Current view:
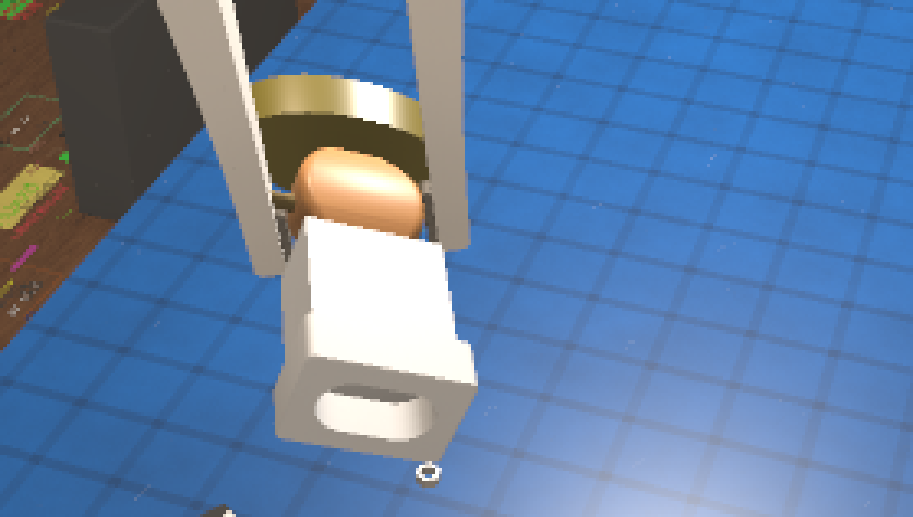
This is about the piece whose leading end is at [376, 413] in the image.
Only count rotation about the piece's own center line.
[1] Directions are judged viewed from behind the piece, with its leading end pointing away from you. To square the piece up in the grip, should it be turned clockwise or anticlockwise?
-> clockwise
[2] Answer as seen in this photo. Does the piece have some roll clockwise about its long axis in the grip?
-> yes
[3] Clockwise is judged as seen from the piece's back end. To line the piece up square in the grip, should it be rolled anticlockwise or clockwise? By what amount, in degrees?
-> clockwise, 26 degrees
